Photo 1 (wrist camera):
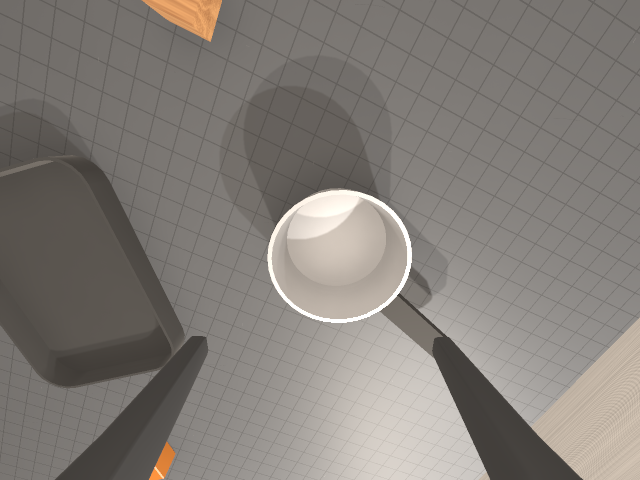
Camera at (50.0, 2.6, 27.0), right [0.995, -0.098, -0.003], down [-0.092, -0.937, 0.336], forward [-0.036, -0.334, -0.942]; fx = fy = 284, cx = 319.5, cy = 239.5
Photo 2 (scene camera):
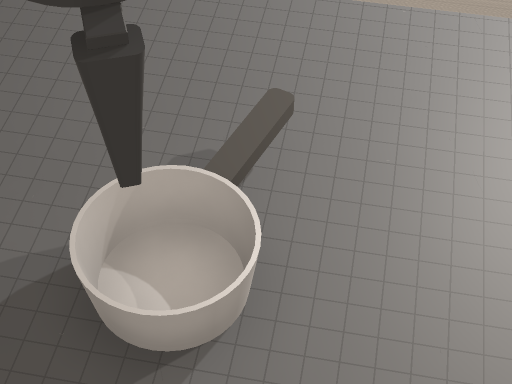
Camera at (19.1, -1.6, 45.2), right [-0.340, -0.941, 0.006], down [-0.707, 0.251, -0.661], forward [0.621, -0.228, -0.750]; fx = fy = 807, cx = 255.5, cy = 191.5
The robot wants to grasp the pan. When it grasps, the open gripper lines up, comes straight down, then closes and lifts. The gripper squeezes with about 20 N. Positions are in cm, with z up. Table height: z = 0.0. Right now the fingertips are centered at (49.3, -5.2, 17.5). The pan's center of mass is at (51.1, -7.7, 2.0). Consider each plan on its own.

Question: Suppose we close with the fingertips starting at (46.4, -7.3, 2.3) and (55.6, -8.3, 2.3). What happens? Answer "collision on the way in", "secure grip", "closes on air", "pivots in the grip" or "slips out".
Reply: collision on the way in

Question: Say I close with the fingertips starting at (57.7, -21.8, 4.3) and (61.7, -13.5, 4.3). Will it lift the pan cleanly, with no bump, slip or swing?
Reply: No.

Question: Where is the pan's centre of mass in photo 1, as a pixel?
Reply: (342, 253)

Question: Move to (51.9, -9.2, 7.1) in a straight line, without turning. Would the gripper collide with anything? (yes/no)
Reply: no
